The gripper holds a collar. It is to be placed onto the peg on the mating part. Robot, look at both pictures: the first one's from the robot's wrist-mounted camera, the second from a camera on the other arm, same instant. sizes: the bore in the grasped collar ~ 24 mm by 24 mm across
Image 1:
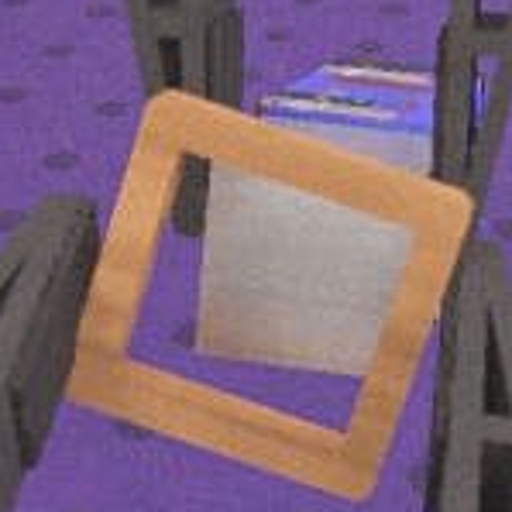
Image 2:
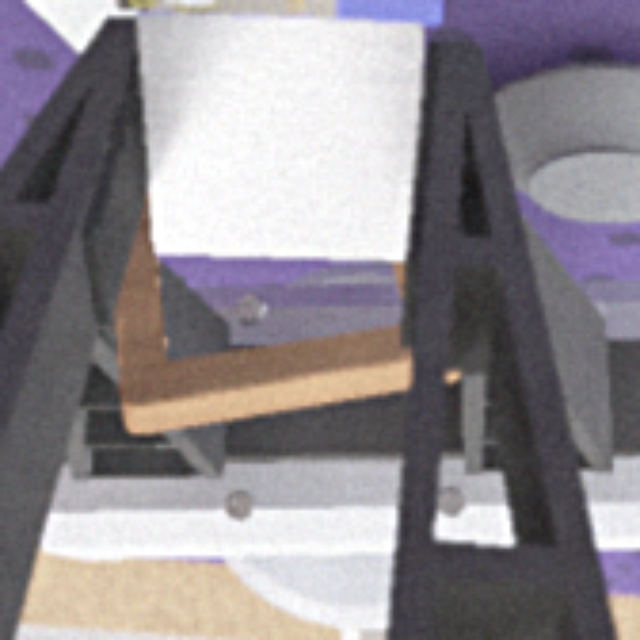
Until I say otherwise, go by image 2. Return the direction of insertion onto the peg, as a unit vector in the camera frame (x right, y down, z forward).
[0.06, -0.83, -0.56]

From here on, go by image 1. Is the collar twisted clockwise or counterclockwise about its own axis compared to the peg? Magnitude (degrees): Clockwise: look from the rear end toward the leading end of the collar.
Clockwise, 13 deg

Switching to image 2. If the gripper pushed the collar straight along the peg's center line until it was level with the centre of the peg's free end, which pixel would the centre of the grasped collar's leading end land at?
(275, 166)

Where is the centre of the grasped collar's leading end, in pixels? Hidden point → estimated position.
(276, 248)

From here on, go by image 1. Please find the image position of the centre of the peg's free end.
(308, 265)

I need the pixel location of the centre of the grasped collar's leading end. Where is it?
(269, 290)

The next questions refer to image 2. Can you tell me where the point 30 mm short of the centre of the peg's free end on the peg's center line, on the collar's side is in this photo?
(296, 374)

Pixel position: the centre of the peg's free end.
(295, 169)

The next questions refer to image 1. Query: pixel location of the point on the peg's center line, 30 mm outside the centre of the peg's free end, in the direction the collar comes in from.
(248, 343)

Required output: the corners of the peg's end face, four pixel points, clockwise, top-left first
(212, 146), (426, 173), (403, 381), (194, 353)

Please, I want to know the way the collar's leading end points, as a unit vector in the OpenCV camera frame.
[0.07, -0.19, 0.98]

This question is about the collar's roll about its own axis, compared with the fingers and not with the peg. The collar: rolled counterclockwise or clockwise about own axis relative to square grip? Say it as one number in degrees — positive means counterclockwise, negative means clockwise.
-13

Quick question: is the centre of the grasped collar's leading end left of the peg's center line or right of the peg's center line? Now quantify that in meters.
Left, 0.0020 m

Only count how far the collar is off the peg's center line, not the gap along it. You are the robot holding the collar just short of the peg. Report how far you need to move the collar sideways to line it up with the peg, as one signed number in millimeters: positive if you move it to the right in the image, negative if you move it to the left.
+2.0 mm

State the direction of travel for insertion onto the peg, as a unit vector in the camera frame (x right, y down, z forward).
[0.08, -0.15, 0.99]

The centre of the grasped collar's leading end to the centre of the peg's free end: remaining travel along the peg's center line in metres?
0.0112 m

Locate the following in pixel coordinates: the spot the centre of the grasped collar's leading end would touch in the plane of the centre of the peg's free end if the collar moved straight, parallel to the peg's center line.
(290, 265)

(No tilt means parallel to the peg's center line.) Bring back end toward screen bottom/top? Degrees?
Toward screen top, 2°

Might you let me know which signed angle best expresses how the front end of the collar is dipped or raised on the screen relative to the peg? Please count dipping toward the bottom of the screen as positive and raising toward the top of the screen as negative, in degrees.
-2°

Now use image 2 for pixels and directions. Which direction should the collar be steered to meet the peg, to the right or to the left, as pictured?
It should be steered to the right.

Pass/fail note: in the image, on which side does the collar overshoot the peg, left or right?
Left
